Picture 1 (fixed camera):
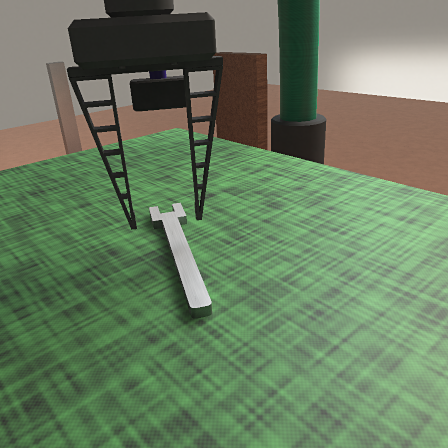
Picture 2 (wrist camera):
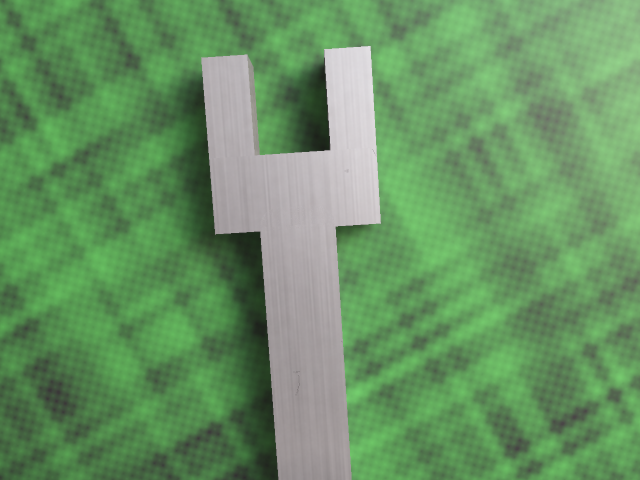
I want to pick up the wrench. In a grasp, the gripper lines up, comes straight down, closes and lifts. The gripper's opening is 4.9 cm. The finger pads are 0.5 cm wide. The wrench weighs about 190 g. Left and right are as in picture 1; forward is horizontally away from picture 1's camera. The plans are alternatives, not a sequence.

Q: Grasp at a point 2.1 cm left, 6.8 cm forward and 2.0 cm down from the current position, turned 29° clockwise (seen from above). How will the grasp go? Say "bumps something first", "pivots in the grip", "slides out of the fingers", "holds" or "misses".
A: bumps something first

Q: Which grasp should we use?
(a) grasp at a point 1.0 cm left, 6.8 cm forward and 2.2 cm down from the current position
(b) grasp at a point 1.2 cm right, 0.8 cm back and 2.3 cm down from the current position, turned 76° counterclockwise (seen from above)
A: (a)

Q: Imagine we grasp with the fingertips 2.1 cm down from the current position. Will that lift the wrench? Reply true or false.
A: true
